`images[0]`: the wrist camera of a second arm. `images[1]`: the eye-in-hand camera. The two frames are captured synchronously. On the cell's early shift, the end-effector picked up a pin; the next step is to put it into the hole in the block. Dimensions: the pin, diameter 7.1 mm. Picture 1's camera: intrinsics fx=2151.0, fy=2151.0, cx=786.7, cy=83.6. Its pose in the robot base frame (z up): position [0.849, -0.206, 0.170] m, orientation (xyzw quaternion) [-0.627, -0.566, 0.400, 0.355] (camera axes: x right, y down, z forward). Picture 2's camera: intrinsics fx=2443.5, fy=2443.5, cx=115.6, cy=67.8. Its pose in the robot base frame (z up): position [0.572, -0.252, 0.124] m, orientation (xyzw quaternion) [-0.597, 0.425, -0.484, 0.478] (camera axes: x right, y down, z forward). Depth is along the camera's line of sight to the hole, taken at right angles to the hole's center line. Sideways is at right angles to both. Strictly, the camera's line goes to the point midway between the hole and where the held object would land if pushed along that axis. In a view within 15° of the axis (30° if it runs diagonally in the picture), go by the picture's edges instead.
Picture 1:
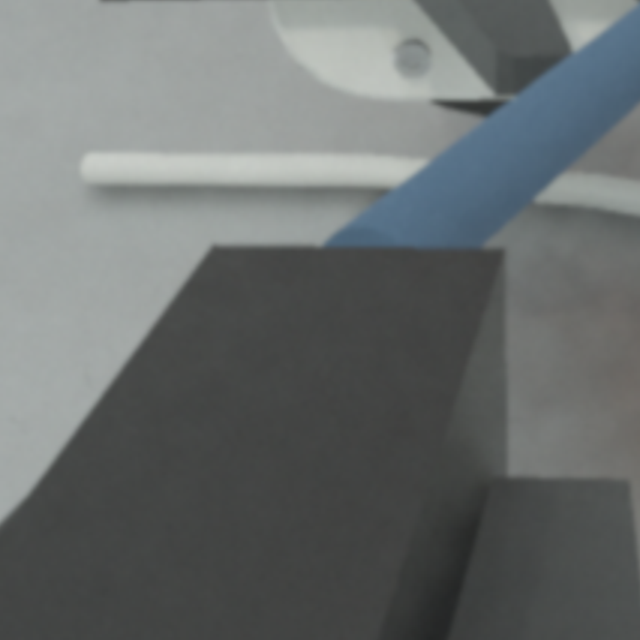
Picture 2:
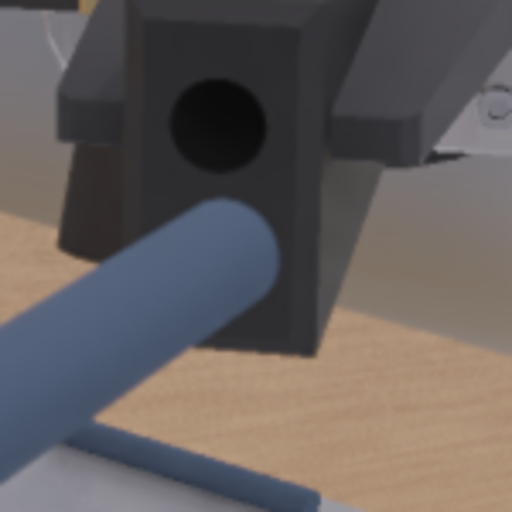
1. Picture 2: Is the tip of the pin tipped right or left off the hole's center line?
right
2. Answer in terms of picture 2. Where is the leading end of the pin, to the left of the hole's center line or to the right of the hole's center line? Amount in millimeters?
right, 4.9 mm
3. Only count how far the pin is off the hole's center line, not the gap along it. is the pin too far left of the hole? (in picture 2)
no
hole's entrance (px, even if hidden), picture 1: (371, 405)
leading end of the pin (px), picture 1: (365, 278)
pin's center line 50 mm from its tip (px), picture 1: (601, 83)
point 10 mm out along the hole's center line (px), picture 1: (400, 337)
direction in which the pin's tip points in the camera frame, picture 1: [-0.22, 0.25, -0.94]
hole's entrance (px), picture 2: (218, 126)
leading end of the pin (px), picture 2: (226, 253)
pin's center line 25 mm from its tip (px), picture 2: (48, 370)
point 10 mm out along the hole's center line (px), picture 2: (195, 161)
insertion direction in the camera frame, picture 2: [0.20, -0.23, 0.95]
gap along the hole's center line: 24.8 mm
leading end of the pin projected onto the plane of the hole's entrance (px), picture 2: (279, 153)
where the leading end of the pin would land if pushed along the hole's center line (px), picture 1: (286, 435)
